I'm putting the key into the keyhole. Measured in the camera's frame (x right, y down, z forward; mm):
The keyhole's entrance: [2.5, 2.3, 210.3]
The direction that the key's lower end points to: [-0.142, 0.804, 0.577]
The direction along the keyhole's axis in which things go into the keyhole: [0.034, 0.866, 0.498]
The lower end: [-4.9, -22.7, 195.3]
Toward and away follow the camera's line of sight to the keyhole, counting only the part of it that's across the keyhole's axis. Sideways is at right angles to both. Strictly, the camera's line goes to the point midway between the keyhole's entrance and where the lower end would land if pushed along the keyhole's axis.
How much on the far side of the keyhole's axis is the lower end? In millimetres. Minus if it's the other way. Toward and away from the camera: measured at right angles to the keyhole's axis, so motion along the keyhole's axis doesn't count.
-0.4

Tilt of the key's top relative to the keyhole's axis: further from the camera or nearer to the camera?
nearer

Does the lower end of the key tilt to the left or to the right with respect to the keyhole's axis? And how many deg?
10° left

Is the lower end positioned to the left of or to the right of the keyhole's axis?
left
